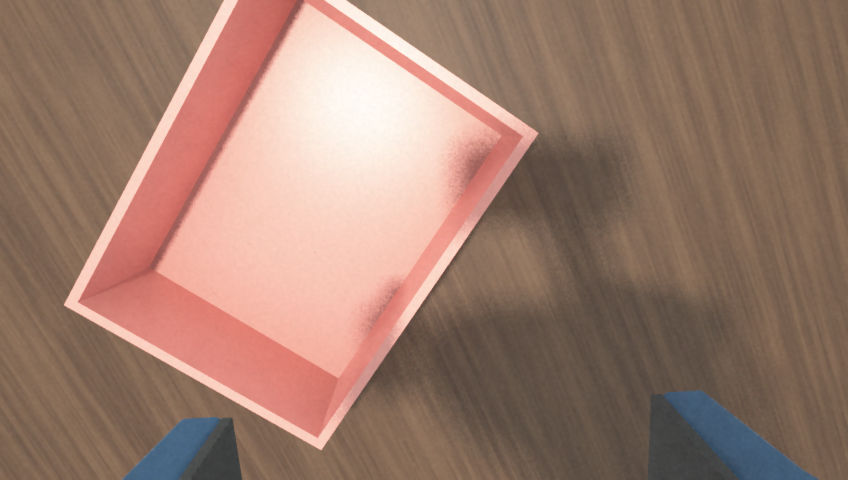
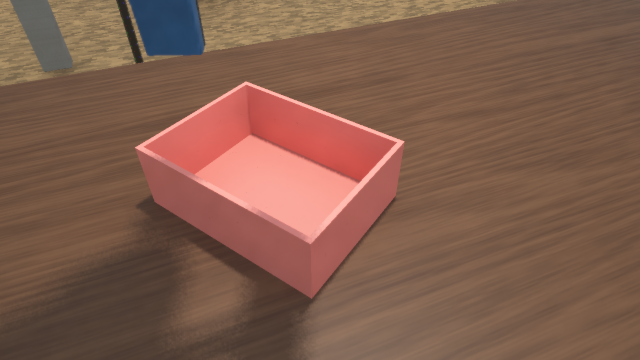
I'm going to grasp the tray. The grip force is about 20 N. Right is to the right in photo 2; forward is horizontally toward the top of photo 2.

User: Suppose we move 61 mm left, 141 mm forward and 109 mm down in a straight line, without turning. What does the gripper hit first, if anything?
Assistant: Nothing
